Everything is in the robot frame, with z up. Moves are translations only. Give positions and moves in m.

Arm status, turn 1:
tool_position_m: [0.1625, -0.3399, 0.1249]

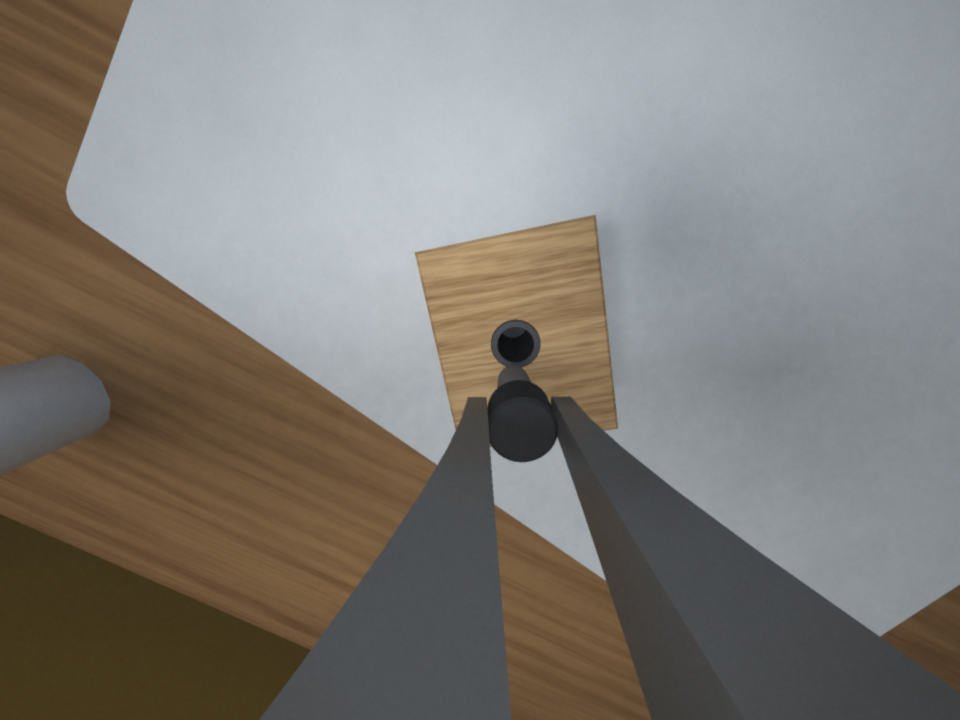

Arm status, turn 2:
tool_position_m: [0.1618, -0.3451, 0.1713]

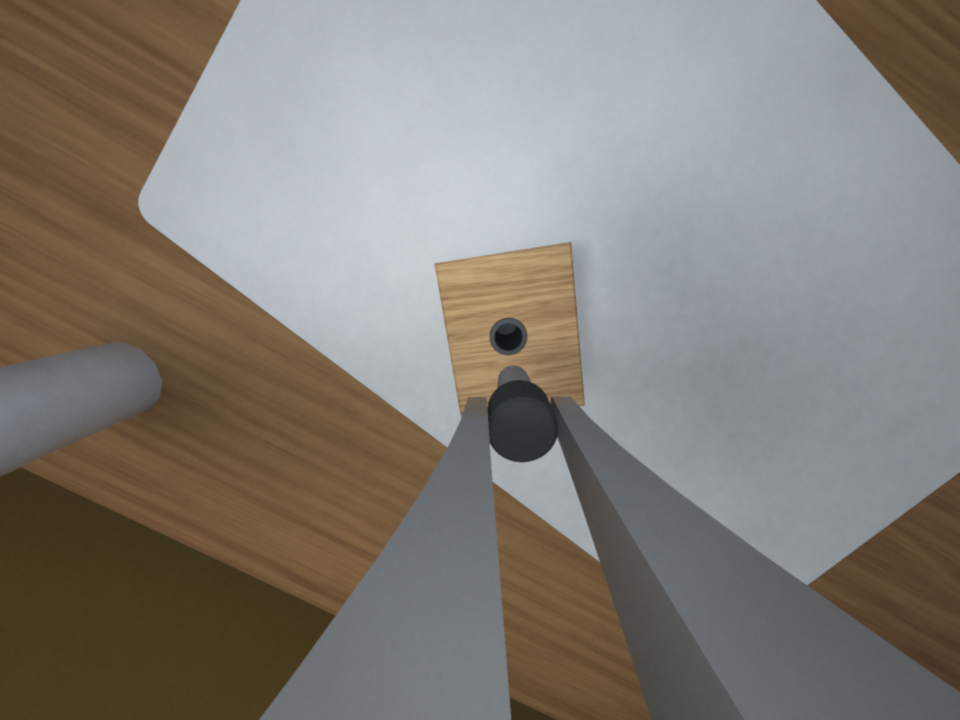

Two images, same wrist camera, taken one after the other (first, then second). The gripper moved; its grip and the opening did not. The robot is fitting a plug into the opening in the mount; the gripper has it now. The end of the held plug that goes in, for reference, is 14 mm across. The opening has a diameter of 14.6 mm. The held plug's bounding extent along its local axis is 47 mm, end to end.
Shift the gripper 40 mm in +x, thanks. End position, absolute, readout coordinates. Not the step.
[0.2018, -0.3451, 0.1713]
